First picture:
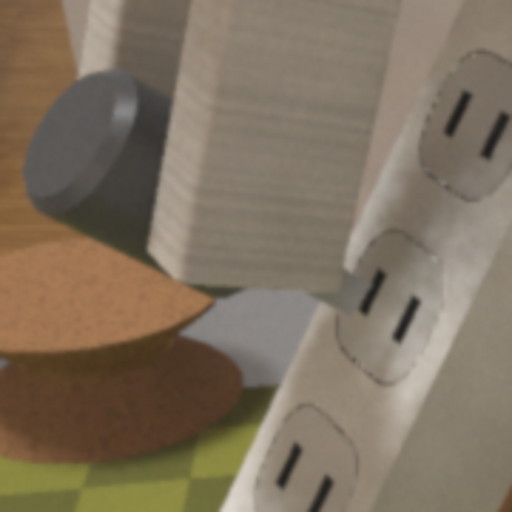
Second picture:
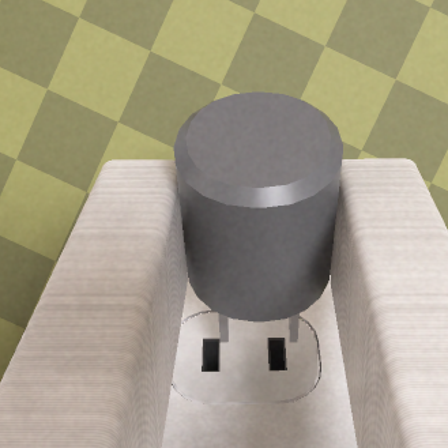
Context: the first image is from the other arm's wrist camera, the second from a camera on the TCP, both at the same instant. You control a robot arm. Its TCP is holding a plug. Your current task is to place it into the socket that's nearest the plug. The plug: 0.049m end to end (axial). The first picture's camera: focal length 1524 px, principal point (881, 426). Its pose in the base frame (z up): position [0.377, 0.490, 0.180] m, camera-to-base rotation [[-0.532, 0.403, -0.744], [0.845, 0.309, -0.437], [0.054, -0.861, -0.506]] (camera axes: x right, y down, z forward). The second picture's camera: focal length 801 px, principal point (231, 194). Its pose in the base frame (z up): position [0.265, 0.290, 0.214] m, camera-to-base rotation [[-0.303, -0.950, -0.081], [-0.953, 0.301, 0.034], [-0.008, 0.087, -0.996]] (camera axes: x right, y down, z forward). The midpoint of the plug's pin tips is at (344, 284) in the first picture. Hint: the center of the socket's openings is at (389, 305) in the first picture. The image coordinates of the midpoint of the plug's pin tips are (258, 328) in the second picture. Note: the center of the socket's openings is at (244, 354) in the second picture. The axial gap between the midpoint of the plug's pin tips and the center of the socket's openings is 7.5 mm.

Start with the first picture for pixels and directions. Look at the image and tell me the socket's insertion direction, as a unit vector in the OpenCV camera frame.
[0.60, 0.23, 0.77]
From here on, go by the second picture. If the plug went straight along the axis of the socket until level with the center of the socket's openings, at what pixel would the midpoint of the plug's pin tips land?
(258, 355)
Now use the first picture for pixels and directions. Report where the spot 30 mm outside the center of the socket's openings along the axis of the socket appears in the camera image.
(223, 249)
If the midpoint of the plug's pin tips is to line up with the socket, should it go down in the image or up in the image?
down
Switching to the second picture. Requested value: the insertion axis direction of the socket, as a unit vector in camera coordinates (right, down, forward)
[0.02, 0.78, 0.62]
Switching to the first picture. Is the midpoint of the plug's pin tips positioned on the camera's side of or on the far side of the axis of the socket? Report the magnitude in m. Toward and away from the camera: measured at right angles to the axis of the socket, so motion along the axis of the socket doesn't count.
far side, 0.003 m
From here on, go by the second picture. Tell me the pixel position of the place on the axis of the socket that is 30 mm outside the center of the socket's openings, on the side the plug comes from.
(242, 237)
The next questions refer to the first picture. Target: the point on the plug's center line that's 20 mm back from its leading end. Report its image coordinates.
(242, 229)
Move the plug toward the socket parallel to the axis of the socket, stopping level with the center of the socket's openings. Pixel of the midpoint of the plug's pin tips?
(382, 298)
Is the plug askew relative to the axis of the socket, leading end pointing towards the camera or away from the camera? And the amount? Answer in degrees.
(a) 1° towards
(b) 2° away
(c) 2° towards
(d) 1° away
b
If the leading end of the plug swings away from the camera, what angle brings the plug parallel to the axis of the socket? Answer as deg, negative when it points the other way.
-2
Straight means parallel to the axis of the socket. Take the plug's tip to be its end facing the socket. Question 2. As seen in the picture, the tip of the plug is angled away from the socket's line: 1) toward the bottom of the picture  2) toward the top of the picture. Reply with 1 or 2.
1
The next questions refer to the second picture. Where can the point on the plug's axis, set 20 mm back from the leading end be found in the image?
(258, 263)
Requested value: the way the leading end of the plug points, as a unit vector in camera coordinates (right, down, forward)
[0.03, 0.68, 0.74]
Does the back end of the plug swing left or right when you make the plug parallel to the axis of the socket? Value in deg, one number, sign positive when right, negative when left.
0
